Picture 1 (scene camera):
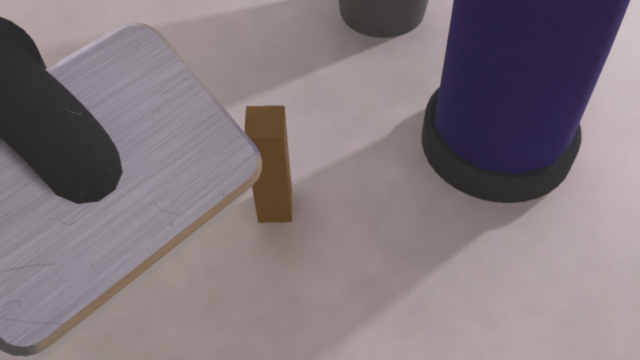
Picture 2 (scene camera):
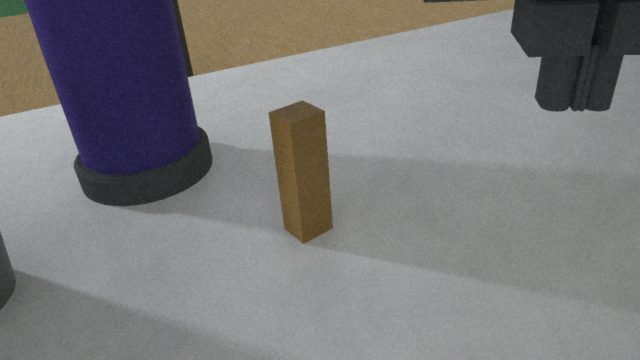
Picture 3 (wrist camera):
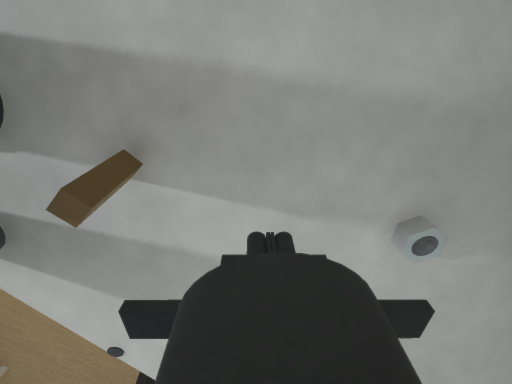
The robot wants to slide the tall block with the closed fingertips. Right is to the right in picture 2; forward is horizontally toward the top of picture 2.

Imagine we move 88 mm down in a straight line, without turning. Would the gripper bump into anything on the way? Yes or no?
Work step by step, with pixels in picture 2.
Path of the gripper's tip: [571, 102] to [535, 264]
Height above the table: 83 mm to -6 mm
After 84 mm, a finger hits the table at [536, 245].
Answer: Yes
